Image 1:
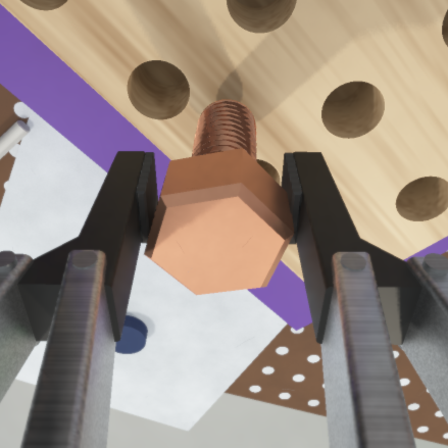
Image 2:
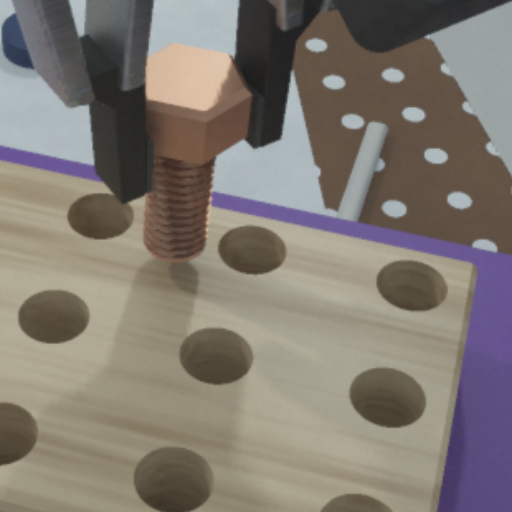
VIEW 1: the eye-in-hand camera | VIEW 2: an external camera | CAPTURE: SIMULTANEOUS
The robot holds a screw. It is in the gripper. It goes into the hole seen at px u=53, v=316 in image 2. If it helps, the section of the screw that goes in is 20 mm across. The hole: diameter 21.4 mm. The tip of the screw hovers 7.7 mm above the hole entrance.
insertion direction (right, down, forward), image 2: [0.00, 0.73, 0.68]
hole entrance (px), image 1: (352, 110)
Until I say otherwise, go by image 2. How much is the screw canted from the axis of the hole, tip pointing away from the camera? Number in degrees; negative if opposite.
-1.0
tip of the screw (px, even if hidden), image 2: (174, 241)
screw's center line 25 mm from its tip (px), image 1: (223, 163)
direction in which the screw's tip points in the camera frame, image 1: [0.07, -0.57, 0.82]
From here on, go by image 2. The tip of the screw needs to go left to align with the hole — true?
yes
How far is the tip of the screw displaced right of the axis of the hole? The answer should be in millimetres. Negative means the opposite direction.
36.3
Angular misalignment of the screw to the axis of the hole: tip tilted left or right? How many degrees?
1.8° left
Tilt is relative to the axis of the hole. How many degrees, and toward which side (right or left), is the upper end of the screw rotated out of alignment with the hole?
1.8° to the right
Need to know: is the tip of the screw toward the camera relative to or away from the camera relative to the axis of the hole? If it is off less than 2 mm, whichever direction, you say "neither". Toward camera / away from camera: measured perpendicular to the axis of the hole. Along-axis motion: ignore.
away
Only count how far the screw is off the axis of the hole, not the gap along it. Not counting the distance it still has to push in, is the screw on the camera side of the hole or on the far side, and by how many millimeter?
On the far side, 23.7 mm.
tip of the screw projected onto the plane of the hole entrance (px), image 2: (173, 259)
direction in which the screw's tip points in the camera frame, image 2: [-0.03, 0.75, 0.67]
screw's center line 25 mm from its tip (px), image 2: (179, 180)
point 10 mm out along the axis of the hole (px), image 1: (359, 123)
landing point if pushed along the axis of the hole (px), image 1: (227, 115)
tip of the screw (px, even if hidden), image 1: (226, 125)
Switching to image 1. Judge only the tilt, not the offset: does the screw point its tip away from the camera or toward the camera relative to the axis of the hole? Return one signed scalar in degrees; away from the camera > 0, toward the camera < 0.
0.7
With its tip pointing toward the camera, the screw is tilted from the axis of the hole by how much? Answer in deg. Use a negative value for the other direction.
-0.7
